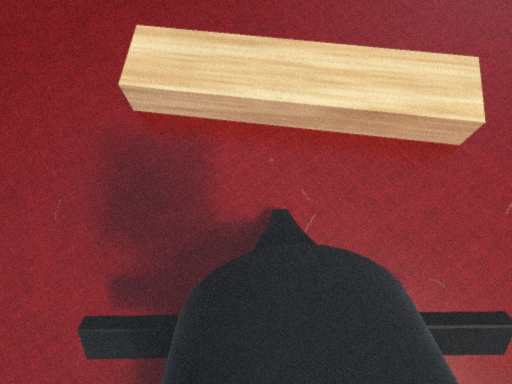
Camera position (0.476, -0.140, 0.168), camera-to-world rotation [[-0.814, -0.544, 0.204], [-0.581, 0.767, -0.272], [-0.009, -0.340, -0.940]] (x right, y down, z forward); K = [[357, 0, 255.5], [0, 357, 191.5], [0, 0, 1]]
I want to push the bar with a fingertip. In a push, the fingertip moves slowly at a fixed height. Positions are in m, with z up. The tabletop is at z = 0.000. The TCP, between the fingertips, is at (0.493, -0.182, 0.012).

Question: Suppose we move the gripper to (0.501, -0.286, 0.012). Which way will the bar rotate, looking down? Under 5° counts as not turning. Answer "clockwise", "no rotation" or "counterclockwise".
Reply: counterclockwise

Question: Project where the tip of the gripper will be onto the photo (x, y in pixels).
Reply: (377, 57)

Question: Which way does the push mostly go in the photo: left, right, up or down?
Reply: up

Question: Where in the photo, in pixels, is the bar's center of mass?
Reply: (298, 84)
